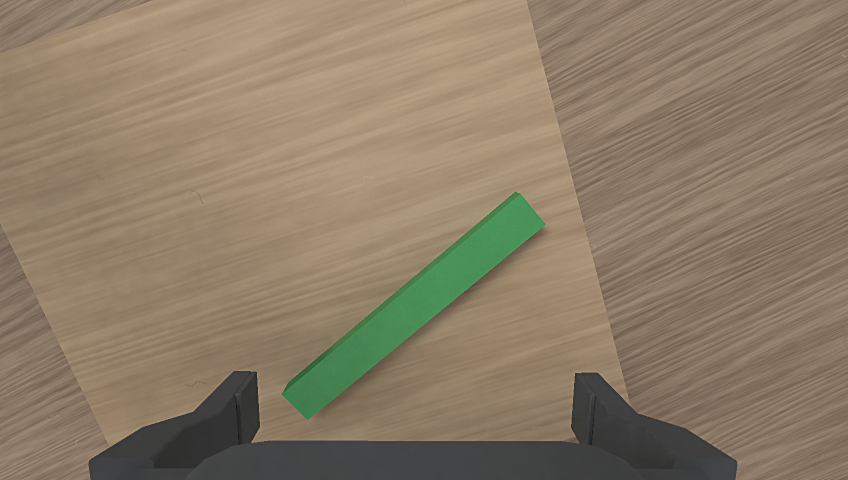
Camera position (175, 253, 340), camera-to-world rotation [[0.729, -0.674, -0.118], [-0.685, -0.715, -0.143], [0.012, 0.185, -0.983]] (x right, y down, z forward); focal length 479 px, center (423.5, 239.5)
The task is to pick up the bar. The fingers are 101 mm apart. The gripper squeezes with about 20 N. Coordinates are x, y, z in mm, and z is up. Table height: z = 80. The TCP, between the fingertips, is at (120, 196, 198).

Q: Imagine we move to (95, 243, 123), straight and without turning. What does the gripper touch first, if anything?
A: Nothing

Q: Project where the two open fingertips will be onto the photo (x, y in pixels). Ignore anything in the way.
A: (199, 284) and (416, 285)

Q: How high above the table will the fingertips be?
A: 43 mm
